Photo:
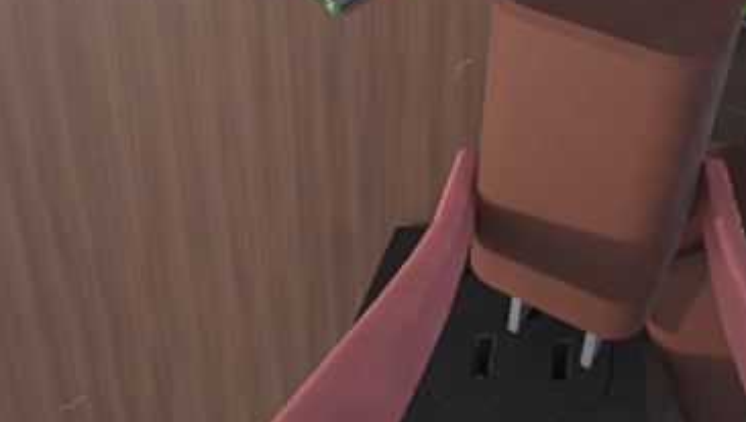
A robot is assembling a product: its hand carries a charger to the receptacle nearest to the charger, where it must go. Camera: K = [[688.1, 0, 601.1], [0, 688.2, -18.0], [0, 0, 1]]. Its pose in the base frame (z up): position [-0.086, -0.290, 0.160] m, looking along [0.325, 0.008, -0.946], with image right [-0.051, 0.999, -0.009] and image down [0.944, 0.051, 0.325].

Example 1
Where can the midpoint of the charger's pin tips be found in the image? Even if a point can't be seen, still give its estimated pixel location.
(569,309)

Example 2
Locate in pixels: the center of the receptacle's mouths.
(524,331)

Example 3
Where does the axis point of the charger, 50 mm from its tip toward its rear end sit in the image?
(616,61)

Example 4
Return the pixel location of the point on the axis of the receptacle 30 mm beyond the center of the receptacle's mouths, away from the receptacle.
(527,182)

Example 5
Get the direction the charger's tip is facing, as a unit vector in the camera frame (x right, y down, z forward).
[-0.15, 0.88, 0.45]

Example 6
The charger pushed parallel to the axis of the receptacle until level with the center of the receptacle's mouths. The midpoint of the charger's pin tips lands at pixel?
(568,337)

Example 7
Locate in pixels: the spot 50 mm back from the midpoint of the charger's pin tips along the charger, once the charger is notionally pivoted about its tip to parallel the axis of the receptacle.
(581,34)

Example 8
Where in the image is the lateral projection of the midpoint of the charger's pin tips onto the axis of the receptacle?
(525,304)

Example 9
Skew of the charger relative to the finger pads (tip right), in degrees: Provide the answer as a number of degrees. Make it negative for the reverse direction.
-6

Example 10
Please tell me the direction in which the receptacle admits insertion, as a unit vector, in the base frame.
[1.00, 0.00, 0.00]

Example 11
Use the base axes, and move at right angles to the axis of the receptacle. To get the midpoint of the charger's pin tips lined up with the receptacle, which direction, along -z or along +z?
-z

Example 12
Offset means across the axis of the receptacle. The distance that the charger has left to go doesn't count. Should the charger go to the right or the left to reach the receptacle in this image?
The left

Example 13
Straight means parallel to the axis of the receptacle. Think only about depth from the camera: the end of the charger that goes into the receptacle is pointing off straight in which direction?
Away from the camera

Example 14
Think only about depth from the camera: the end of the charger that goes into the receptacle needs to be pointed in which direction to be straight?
Toward the camera

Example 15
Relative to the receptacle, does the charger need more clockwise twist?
No.

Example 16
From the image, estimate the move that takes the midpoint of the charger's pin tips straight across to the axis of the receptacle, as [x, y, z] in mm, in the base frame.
[0.0, -7.5, -0.7]

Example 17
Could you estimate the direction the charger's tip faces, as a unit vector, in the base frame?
[0.99, -0.10, -0.14]

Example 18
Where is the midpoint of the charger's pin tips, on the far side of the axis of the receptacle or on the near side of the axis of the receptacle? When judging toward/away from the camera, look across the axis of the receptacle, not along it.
Near side

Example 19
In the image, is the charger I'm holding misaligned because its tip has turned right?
No

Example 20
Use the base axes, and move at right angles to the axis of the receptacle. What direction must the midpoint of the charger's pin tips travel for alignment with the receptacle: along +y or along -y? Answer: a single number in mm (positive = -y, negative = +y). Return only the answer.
7.5
